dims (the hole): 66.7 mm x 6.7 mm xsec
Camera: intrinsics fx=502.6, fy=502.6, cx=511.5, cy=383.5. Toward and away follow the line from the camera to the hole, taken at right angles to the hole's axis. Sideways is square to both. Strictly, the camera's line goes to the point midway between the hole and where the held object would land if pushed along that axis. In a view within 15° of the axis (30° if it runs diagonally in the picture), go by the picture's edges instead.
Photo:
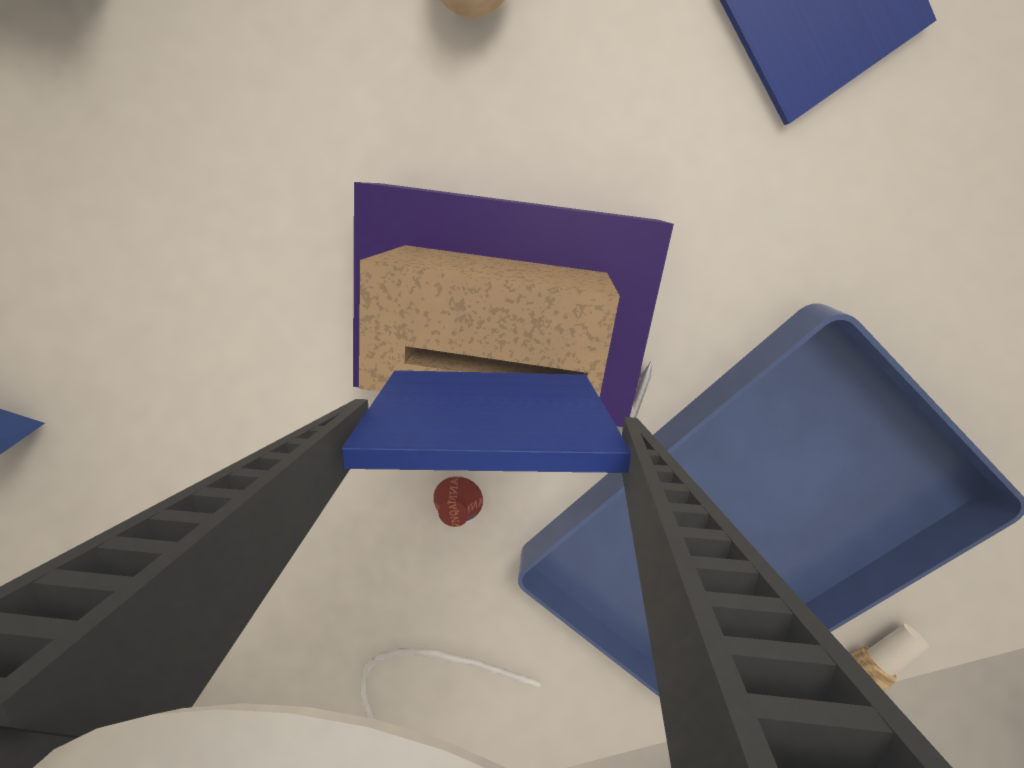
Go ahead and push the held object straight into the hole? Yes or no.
No. Tilt the held object's back end 6° left and 5° away from the camera, pivoting on its leading end. Turn it 5° clockwise, as seen from its back end. Then guide it straight in.
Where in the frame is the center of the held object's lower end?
(490, 379)
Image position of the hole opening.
(494, 368)
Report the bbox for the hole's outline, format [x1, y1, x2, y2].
[404, 346, 588, 390]
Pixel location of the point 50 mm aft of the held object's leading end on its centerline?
(489, 440)
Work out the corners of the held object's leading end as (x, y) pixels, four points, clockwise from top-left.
(394, 370), (585, 374), (584, 388), (395, 384)
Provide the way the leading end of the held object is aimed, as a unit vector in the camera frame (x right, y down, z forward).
[-0.03, -0.31, 0.95]
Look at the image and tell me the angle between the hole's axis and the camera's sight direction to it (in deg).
20°
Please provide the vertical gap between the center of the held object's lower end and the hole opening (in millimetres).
10.9 mm
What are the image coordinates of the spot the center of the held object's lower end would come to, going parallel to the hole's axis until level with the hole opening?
(494, 369)
